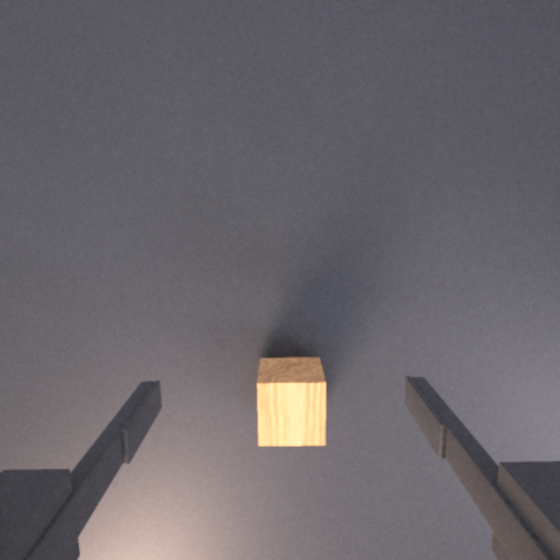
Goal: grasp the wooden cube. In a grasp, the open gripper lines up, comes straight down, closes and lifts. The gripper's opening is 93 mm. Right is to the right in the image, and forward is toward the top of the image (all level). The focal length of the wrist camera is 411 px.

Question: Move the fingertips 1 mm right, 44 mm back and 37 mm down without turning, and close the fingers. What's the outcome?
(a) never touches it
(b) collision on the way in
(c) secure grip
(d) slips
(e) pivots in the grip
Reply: a

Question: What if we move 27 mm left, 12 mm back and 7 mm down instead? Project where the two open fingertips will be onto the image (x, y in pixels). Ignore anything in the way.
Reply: [101, 413] and [331, 409]

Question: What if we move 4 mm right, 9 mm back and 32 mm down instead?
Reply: [190, 381] and [392, 378]

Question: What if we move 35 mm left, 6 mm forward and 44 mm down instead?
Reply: [113, 340] and [305, 336]

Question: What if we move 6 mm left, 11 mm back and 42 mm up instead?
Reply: [98, 498] and [424, 493]

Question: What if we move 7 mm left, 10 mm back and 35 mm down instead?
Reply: [169, 379] and [367, 376]

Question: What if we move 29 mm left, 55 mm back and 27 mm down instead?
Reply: [121, 477] and [318, 474]

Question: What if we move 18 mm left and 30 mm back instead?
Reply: [119, 463] and [355, 460]
